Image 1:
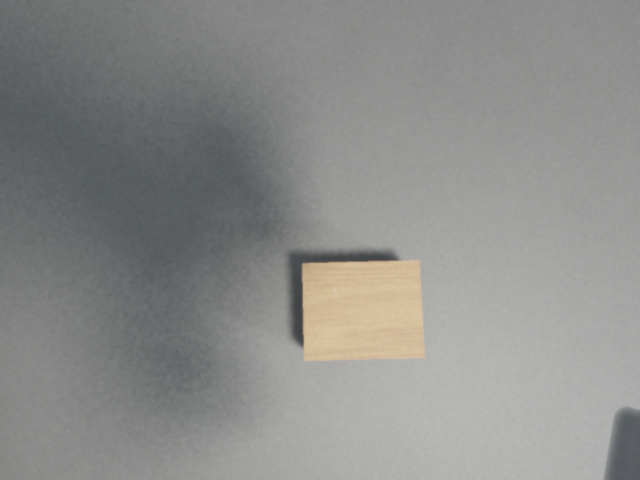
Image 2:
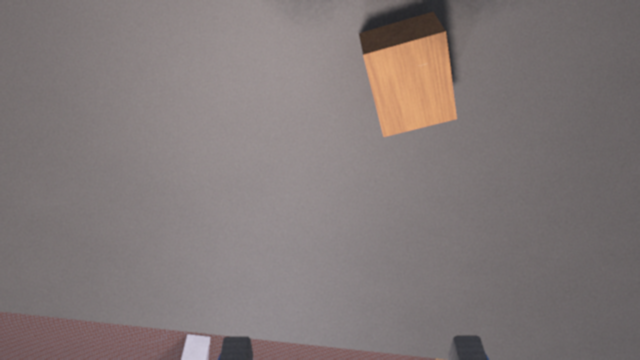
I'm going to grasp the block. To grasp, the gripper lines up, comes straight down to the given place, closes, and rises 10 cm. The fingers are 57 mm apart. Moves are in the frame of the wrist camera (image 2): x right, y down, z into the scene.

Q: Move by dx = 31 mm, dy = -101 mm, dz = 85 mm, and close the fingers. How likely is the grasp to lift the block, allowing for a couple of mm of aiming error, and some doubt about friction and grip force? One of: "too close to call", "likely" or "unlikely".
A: unlikely

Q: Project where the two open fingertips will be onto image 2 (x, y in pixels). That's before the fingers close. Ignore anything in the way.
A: (344, 68) and (463, 69)

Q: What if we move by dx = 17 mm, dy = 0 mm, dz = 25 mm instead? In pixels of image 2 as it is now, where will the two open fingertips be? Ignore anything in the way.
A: (311, 319) and (477, 319)
